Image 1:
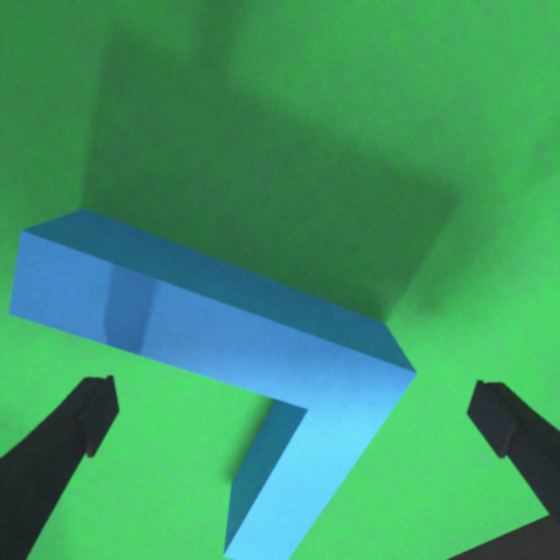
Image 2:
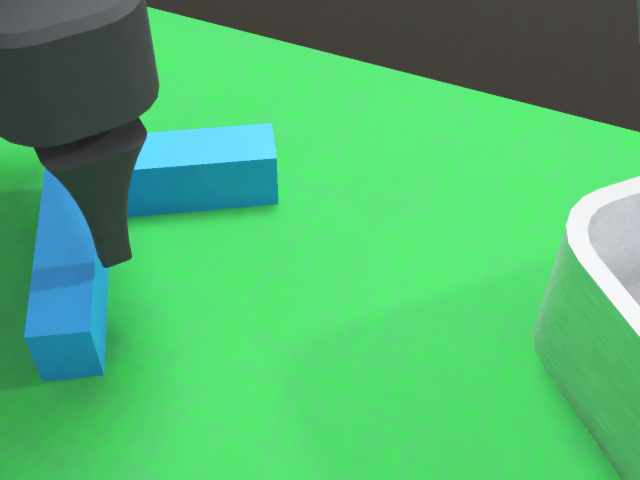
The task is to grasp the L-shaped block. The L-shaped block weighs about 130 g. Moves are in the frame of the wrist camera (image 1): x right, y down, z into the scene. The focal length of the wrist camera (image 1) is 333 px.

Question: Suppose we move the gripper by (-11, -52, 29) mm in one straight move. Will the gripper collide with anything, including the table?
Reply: Yes

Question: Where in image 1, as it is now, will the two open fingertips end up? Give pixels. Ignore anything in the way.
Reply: (126, 221) and (398, 229)

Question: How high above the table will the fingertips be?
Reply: -10 mm
